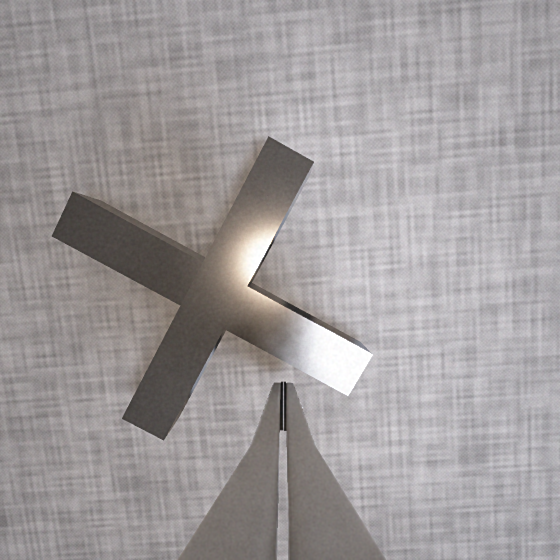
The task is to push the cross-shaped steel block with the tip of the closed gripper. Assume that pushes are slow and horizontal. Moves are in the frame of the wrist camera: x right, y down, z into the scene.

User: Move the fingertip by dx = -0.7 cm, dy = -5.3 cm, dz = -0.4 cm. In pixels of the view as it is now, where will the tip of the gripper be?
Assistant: [270, 293]

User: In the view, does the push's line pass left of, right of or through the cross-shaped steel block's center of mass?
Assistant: Right of it

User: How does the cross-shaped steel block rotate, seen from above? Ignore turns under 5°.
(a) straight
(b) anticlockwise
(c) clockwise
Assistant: b
